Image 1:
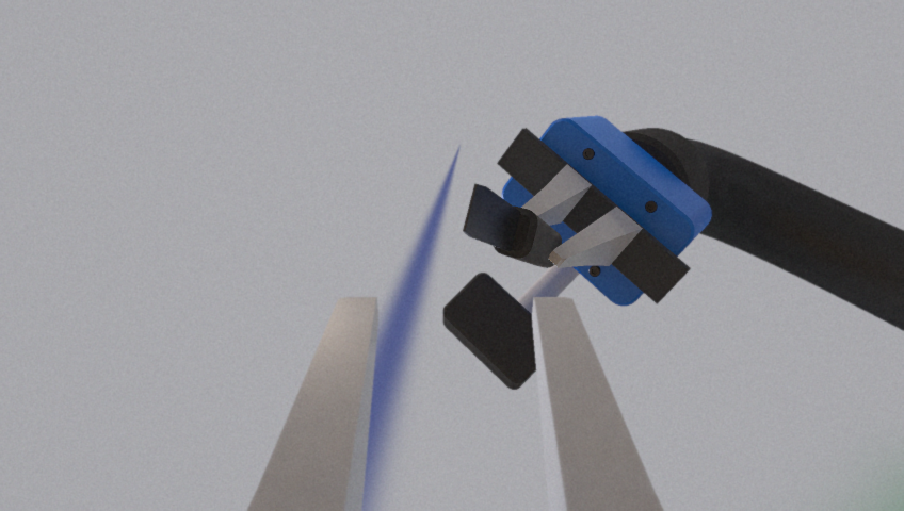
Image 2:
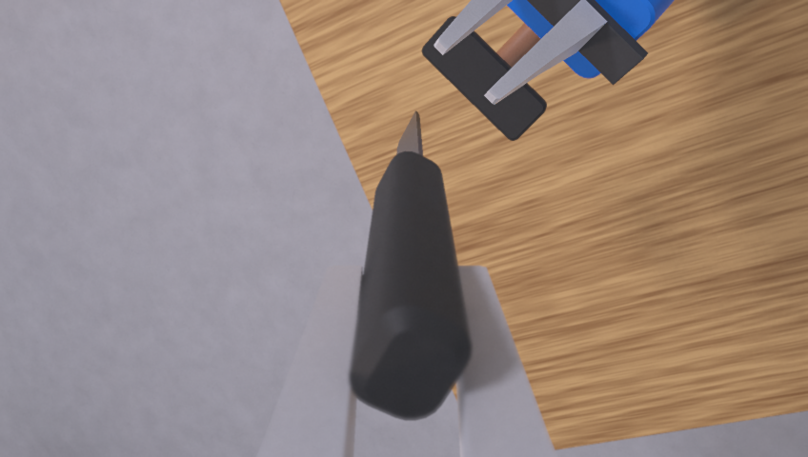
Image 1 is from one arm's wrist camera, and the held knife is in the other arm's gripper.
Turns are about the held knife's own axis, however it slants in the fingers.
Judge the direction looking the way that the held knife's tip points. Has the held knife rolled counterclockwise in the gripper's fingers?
No
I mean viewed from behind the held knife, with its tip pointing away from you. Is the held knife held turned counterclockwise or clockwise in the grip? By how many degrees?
Clockwise, 28°
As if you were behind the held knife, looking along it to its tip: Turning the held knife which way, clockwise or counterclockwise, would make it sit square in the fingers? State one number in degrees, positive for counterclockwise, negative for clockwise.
28
